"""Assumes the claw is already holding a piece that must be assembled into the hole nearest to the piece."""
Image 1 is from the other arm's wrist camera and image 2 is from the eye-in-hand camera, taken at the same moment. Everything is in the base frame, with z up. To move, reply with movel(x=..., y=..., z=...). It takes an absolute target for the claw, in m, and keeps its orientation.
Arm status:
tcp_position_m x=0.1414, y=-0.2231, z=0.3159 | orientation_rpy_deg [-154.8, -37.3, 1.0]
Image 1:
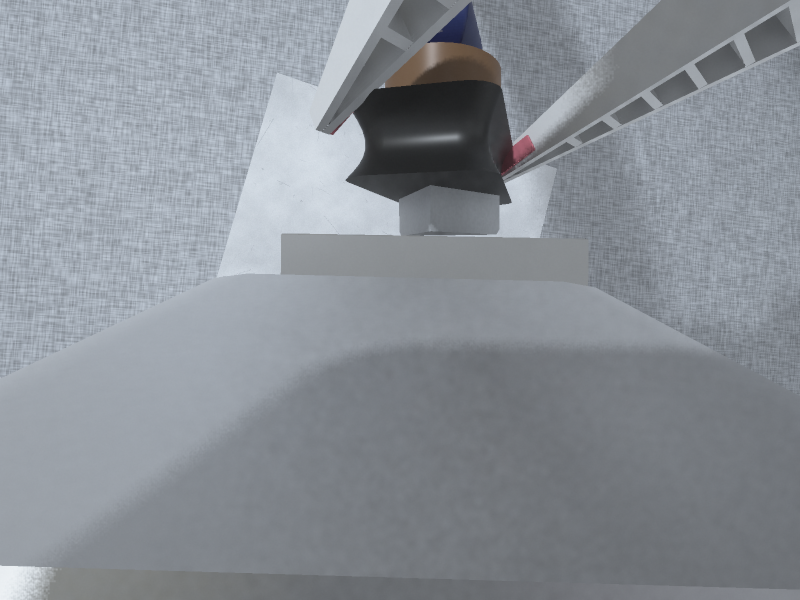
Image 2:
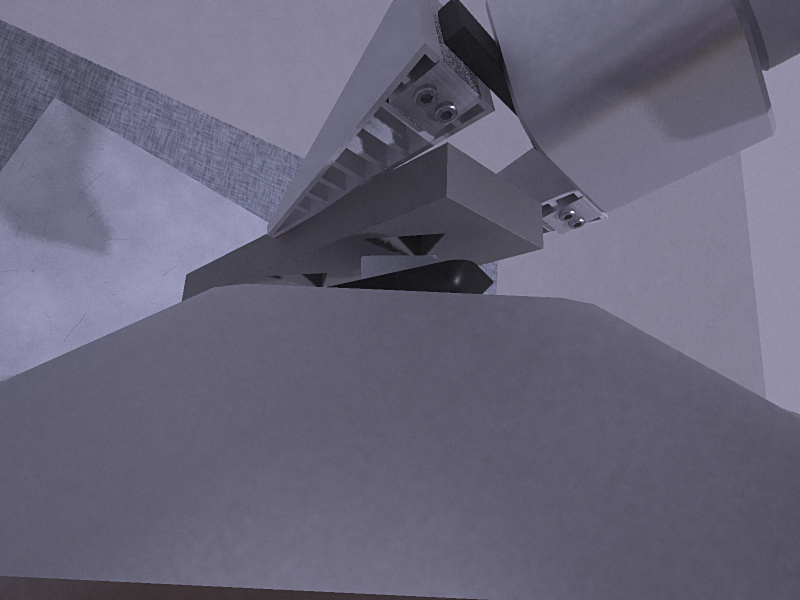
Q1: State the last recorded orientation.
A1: [-154.8, -37.3, 1.0]
